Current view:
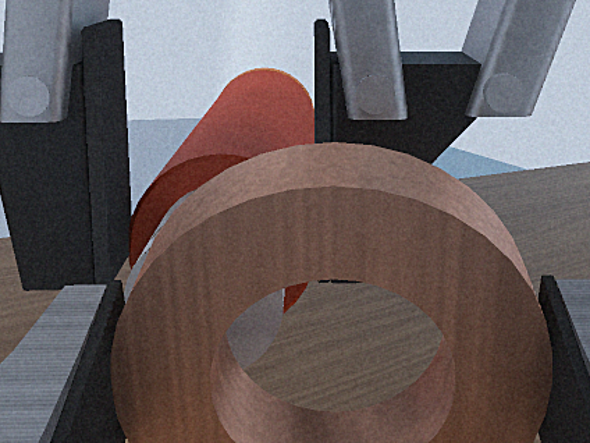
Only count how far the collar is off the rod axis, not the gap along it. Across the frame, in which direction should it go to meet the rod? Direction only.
left
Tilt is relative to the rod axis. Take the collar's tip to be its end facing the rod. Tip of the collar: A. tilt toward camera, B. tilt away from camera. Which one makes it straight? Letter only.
B
